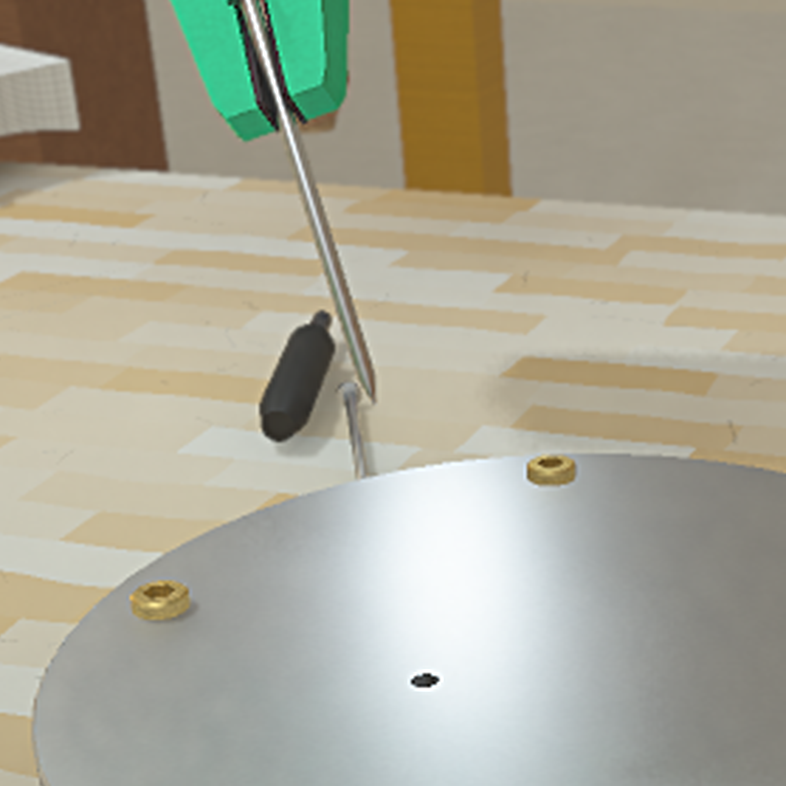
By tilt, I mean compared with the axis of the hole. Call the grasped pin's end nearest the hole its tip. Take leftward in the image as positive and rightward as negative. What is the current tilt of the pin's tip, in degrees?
-12°

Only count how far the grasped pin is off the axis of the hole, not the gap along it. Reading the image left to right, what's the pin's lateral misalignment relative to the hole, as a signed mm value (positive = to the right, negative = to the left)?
-2.3 mm

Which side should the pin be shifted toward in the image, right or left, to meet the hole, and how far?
Right, 2.3 mm

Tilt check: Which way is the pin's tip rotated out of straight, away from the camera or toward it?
The tip is rotated 32° toward the camera.

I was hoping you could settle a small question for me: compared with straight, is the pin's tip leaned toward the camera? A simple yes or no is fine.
Yes

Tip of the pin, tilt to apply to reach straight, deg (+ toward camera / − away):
-32°
